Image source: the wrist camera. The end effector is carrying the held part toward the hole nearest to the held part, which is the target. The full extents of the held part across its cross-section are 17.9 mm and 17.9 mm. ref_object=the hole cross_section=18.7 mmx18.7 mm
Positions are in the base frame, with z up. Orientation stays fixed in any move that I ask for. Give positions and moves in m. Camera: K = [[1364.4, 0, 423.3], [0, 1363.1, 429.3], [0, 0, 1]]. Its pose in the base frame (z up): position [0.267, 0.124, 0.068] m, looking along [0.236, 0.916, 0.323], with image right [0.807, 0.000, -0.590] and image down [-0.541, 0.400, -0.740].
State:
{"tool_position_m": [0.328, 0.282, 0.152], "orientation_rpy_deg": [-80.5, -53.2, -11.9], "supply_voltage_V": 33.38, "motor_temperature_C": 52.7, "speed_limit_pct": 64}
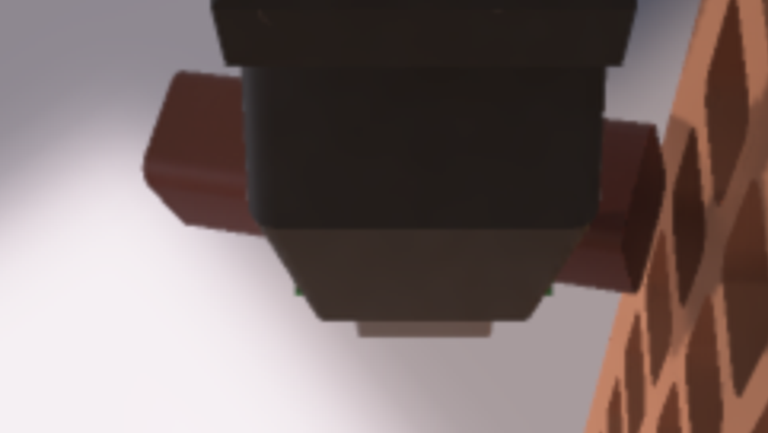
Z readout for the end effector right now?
0.152
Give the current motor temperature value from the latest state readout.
52.7 C
